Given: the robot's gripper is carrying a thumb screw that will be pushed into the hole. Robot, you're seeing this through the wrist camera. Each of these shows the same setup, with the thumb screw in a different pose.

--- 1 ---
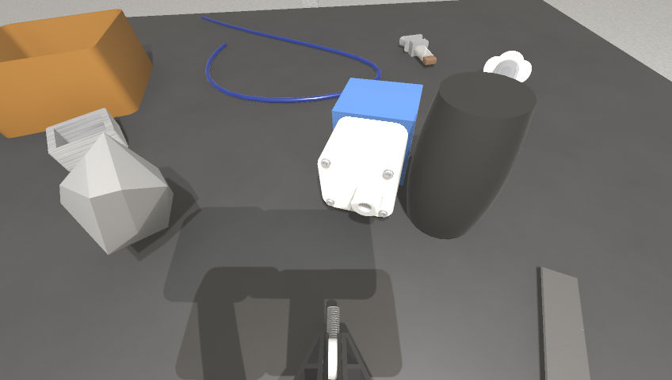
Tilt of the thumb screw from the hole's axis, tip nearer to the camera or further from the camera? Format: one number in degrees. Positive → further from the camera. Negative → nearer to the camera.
3
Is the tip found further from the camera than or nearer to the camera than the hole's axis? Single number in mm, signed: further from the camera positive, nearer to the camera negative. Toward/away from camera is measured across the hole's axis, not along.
12.4

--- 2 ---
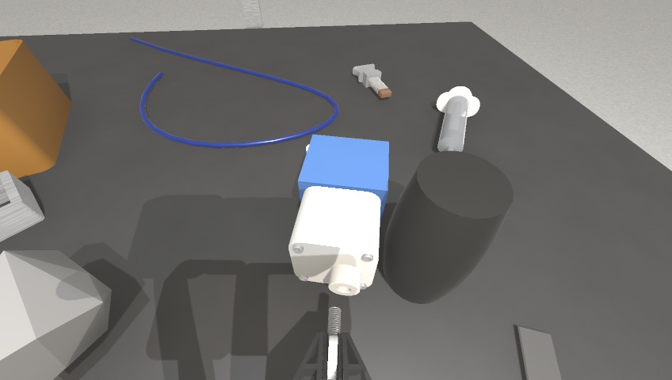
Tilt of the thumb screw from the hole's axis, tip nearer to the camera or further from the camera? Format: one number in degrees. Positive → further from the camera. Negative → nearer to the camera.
9
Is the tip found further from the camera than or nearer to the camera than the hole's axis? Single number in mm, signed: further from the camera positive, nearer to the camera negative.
-3.5

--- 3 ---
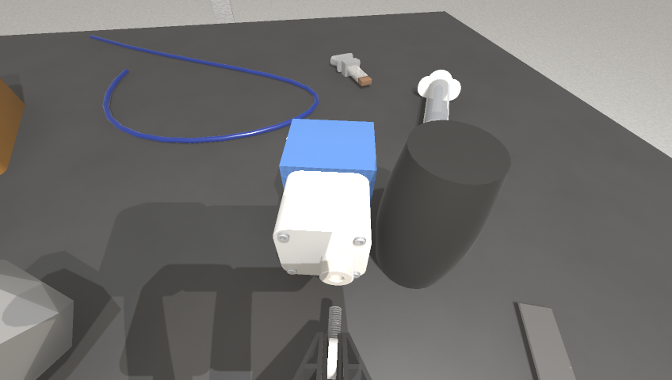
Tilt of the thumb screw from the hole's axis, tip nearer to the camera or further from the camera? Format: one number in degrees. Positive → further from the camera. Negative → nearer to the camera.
0
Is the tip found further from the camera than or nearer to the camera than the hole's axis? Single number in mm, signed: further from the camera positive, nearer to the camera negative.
8.3

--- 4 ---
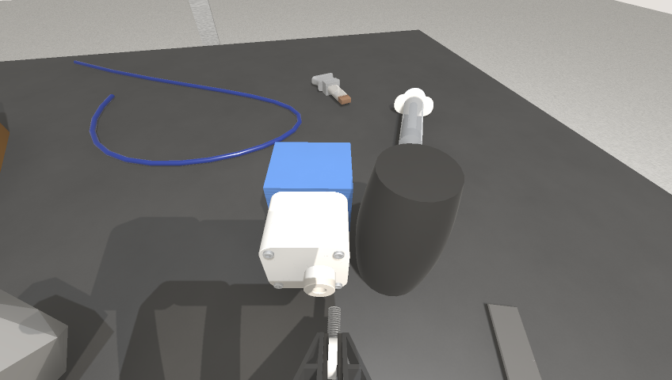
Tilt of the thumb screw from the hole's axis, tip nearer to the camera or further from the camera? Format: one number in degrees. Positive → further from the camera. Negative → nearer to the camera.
0
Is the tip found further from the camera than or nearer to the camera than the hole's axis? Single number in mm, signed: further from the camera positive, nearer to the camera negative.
-5.4

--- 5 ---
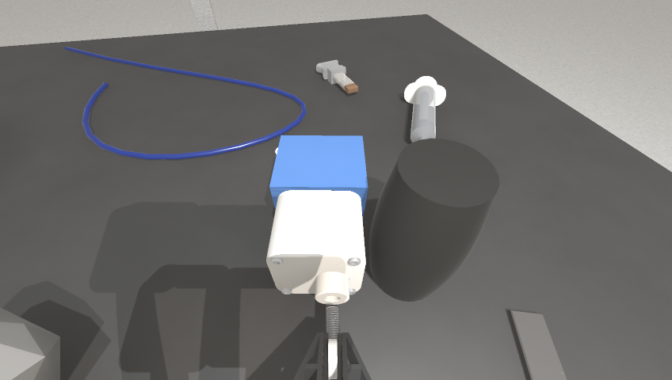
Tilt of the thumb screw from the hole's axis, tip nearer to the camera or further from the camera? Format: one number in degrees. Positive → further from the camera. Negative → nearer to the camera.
-2
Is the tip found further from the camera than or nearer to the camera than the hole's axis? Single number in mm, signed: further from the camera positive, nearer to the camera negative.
1.9

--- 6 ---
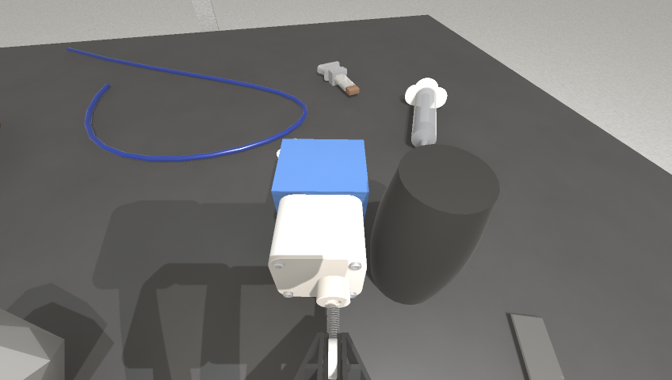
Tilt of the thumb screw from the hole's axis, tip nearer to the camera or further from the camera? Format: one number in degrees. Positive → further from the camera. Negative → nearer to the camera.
0
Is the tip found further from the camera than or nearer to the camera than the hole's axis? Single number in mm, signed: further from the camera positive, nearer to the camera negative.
0.0

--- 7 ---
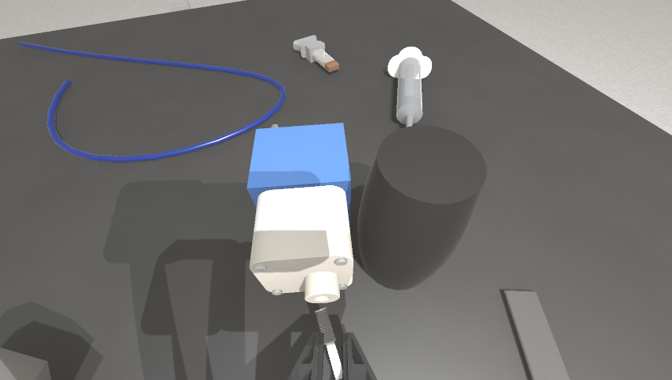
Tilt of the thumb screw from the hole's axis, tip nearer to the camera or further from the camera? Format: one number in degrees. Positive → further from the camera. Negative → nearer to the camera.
-16
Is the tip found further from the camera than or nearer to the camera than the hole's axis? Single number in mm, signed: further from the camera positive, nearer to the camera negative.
0.6
